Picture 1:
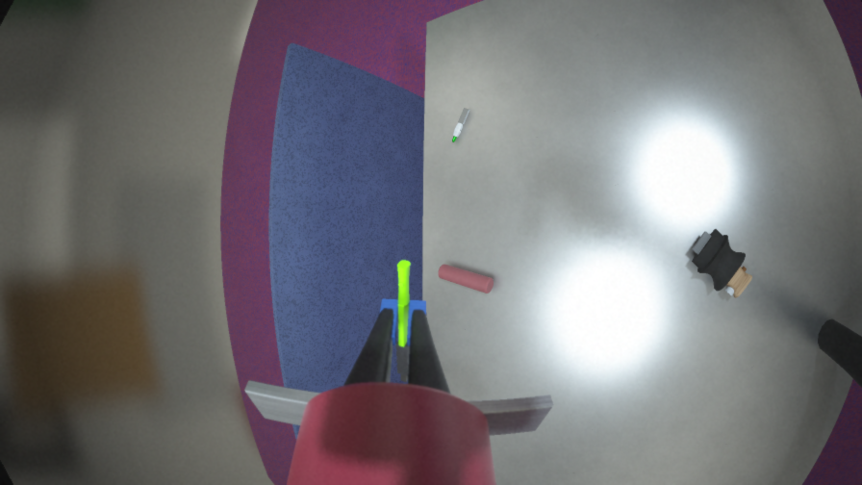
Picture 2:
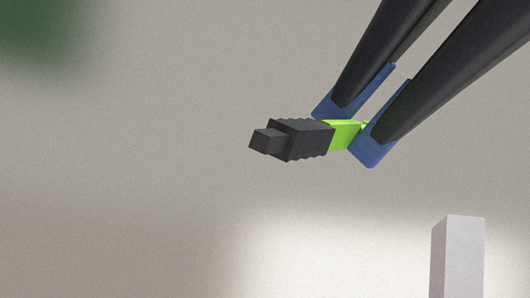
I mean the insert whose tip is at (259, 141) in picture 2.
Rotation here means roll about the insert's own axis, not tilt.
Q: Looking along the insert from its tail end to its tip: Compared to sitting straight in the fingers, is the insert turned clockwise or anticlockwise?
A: Clockwise

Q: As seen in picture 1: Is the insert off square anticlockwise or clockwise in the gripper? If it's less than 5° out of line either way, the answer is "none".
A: Clockwise

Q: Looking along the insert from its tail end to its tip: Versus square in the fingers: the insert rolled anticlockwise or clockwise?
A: Clockwise
